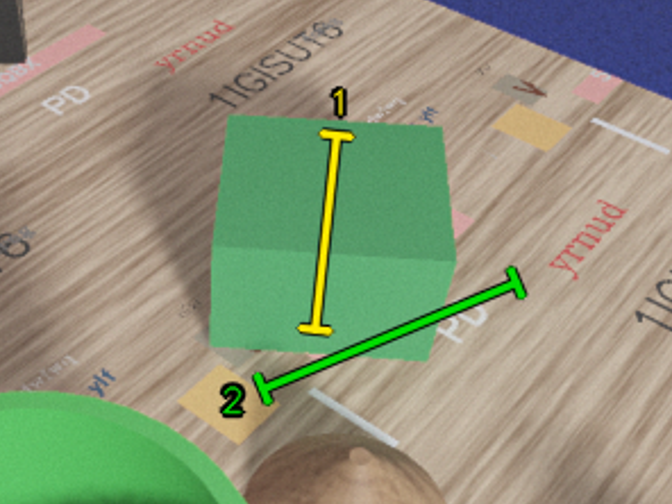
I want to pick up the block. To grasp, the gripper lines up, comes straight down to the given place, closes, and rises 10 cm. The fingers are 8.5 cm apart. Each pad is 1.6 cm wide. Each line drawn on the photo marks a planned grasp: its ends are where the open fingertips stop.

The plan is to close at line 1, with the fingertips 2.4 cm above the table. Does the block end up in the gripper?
Yes
